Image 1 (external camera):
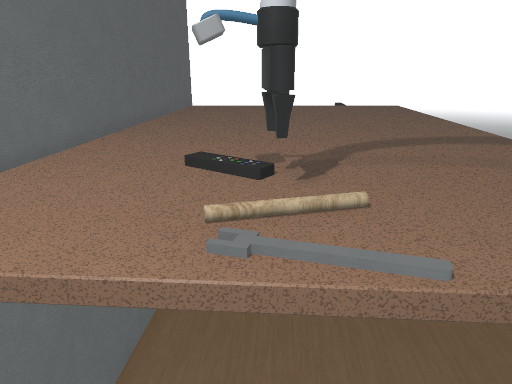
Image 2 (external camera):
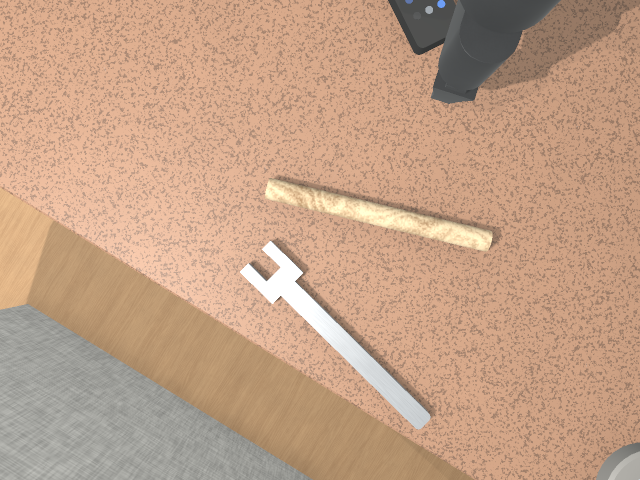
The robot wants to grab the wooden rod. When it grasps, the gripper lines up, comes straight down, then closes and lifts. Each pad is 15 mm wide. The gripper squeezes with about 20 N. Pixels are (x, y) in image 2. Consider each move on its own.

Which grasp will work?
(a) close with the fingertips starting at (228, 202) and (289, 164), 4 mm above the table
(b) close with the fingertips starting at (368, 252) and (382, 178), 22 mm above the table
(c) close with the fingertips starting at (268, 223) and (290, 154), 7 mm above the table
(c)

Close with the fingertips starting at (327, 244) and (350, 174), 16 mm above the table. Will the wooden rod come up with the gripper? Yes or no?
No

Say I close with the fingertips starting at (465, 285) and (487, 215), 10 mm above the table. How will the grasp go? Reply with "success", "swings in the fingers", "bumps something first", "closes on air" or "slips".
success
